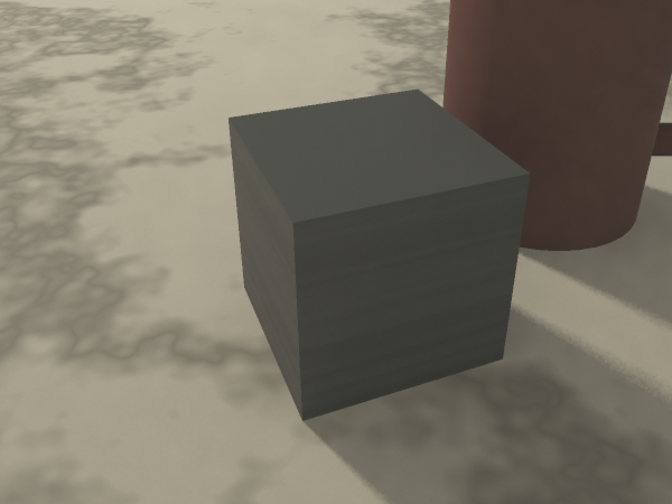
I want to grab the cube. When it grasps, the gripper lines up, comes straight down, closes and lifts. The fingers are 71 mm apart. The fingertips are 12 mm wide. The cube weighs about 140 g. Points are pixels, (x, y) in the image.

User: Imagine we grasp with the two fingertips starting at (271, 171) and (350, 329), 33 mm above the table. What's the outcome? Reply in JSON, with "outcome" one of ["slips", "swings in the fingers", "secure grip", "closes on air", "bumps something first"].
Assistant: {"outcome": "secure grip"}
